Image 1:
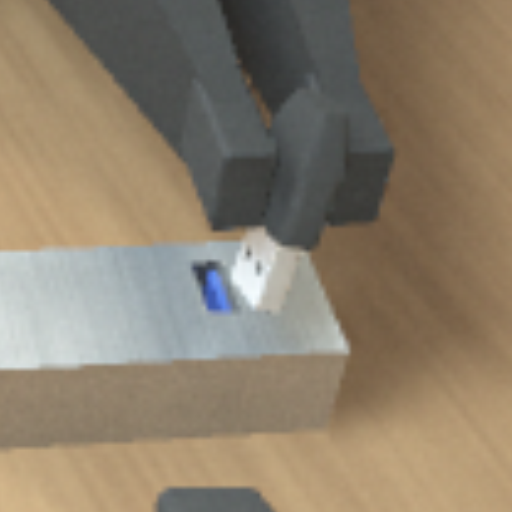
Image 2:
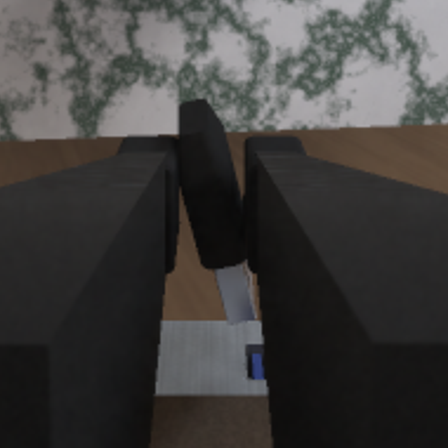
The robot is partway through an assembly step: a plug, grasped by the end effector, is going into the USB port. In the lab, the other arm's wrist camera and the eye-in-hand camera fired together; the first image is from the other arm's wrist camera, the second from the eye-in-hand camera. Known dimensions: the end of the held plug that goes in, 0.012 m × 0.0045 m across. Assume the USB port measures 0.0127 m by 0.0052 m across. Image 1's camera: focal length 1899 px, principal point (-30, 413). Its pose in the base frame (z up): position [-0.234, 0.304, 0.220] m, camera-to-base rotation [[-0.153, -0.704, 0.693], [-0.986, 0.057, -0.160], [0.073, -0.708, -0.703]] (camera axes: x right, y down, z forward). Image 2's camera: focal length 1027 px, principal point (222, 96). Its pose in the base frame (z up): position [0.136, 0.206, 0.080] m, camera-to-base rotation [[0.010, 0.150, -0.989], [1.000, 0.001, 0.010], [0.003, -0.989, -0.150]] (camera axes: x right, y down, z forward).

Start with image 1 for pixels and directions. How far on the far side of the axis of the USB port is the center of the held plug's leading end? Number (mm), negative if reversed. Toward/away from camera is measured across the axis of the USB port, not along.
-7.3
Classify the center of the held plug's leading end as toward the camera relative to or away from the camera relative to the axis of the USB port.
Toward
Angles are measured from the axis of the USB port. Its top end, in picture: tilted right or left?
right
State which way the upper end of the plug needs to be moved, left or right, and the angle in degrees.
Left, 6 degrees
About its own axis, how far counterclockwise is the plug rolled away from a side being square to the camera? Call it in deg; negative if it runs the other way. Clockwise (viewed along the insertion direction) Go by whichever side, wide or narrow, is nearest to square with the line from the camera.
+26
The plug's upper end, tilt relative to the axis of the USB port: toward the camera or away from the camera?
Away
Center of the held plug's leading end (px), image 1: (255, 295)
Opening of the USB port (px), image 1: (214, 287)
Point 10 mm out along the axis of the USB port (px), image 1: (225, 240)
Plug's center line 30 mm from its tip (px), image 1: (316, 119)
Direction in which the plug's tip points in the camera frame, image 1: [-0.25, 0.87, 0.44]
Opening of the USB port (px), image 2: (263, 361)
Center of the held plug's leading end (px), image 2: (240, 300)
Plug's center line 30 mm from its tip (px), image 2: (197, 133)
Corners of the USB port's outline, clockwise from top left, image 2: (244, 344), (278, 344), (284, 379), (247, 379)
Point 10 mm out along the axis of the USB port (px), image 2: (264, 297)
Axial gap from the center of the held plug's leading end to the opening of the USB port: 6.2 mm
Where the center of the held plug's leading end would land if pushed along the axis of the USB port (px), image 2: (240, 337)
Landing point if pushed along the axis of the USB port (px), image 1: (248, 324)
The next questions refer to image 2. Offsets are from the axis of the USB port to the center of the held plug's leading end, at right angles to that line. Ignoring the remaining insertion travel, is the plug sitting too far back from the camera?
Yes.
